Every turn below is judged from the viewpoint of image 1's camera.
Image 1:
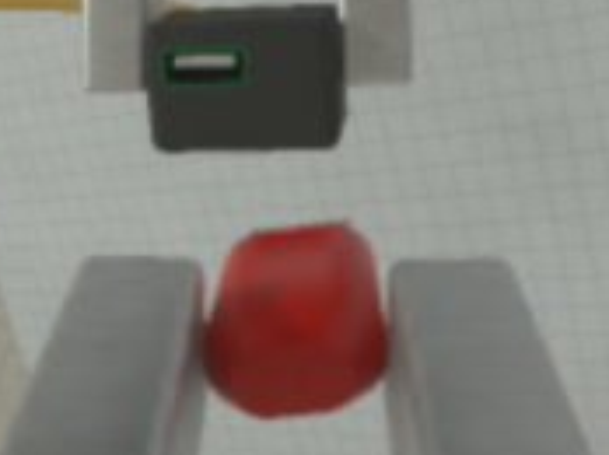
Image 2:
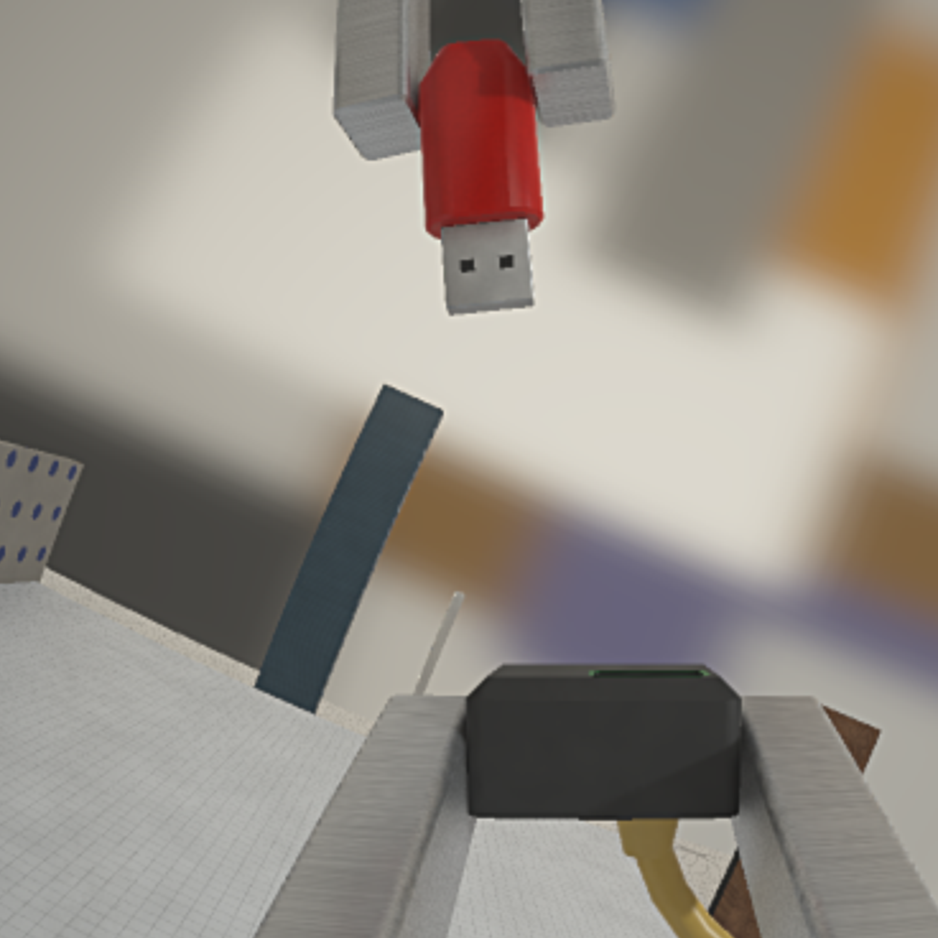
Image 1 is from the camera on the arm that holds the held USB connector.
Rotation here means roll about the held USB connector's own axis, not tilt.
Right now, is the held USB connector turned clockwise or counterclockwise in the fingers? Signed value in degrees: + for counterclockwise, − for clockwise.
8
